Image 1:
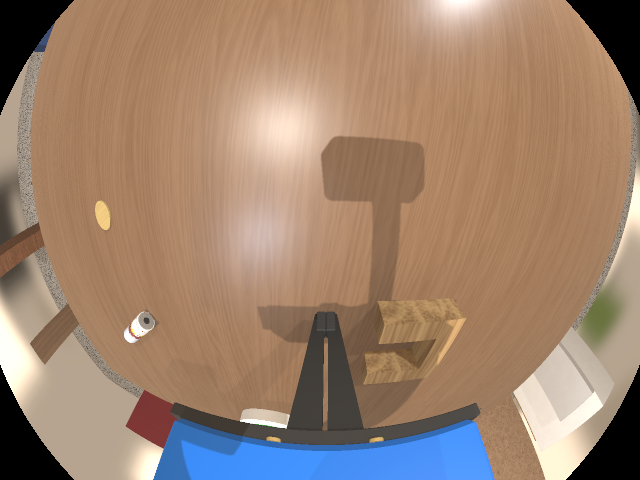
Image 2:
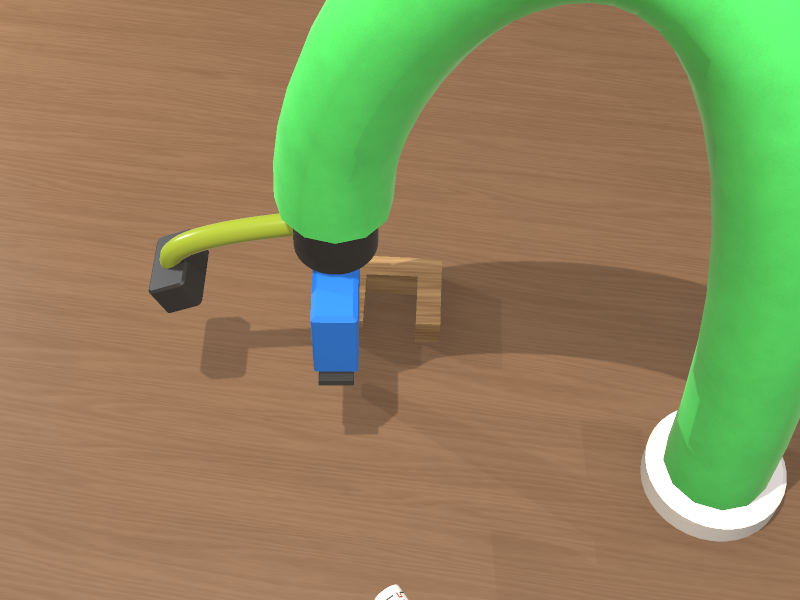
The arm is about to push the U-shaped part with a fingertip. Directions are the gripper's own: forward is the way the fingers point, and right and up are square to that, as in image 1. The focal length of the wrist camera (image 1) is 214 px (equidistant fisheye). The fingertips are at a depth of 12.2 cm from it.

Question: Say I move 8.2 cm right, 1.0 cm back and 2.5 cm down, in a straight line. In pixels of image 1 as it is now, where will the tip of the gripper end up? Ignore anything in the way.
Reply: (442, 341)

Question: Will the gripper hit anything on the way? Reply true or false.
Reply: true
